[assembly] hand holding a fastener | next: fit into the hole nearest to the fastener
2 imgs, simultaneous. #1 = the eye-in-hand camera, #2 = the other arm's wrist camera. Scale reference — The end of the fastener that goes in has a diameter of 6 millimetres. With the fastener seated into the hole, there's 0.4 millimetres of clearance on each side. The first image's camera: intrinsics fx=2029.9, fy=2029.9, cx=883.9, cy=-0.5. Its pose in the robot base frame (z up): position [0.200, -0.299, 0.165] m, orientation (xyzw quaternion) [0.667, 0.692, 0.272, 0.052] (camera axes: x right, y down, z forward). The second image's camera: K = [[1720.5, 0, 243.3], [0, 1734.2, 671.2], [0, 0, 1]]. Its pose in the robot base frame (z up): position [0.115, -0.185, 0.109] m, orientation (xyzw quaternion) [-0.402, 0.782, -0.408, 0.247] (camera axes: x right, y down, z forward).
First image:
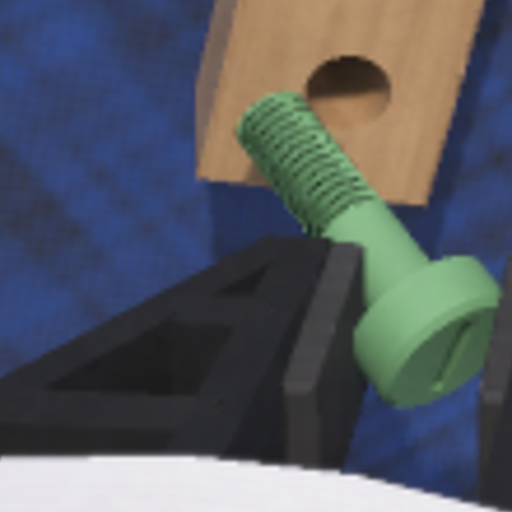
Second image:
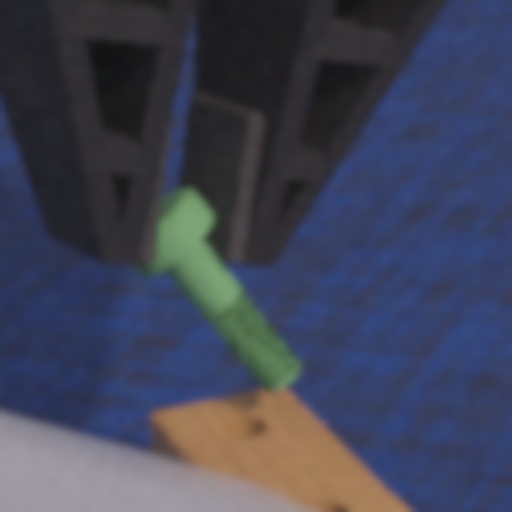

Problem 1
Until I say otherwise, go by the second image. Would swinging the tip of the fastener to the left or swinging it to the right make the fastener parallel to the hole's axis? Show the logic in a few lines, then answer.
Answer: Tip at (284, 378)
20 mm back along its center line: (184, 255)
If it were straight, that would be at (276, 221)
The difference has a component of 94.6 px to the left
At about 8.32 px/mm, that's 94.6 / 8.32 = 11.4 mm
Its tail end leans asin(11.4 / 20) = 35° that way, so its tip points to the right
Answer: Left

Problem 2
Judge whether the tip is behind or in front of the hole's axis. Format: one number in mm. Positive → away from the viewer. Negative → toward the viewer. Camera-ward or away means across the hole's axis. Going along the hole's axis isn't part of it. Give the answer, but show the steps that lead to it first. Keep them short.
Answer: The second image: tip at (284, 378), hole at (240, 427)
The first image: tip at (268, 117), hole at (348, 93)
Let g be the gap along the axis, d the offset away from the second image's camera, and s the offset to the right in the second image
s ≈ 5.9 mm
In the second image it looks 5.7 mm out along the axis: 0.91 g + 0.42 d - 0.01 s = 5.7
In the first image it looks -6.2 mm across the axis (right is positive): -0.63 d - 0.78 s = -6.2
Solving: g = 5.2 mm, d = 2.5 mm
Answer: +2.5

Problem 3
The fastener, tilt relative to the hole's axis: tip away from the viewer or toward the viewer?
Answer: Toward

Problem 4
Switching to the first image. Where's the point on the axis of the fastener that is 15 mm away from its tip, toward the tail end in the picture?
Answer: (372, 252)

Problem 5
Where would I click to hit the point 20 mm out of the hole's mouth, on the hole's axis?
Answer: (366, 226)

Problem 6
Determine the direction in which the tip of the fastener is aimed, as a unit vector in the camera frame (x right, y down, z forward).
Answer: [-0.64, -0.65, 0.41]

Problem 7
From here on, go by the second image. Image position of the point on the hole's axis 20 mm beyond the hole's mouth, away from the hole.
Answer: (230, 274)

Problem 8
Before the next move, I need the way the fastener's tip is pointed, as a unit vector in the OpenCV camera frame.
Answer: [0.62, 0.67, 0.41]

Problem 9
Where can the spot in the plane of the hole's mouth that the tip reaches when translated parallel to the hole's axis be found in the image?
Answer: (286, 416)

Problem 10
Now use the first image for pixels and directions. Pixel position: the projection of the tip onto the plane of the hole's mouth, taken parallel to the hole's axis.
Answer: (266, 85)

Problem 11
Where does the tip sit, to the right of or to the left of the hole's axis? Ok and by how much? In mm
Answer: 6.3 mm left

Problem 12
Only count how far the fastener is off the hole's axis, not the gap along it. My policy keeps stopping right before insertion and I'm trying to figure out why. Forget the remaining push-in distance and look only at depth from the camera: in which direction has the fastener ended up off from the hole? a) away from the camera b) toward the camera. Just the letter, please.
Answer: b

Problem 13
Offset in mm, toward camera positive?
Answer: 1.5 mm
